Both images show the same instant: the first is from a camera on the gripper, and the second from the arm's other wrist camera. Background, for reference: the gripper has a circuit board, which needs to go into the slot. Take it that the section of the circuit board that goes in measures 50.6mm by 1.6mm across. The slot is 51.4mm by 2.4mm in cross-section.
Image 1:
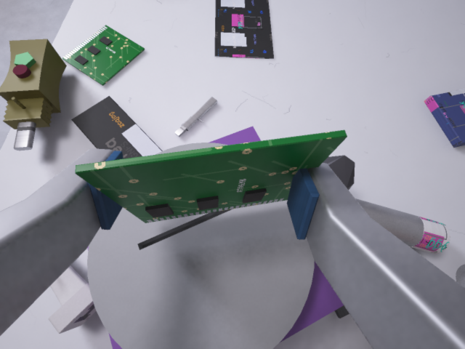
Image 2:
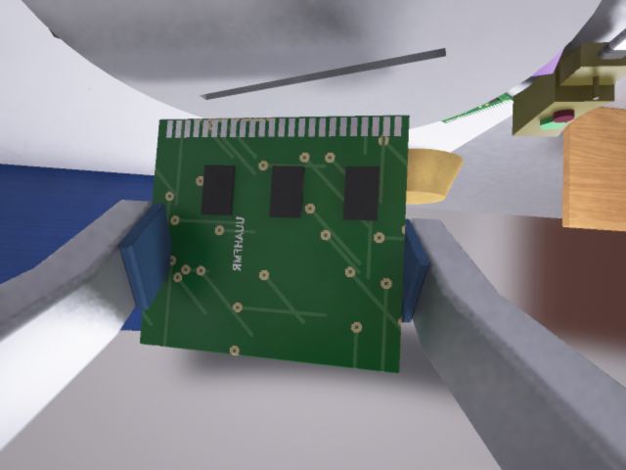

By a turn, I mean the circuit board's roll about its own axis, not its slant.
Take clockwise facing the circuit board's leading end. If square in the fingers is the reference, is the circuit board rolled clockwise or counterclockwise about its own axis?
clockwise
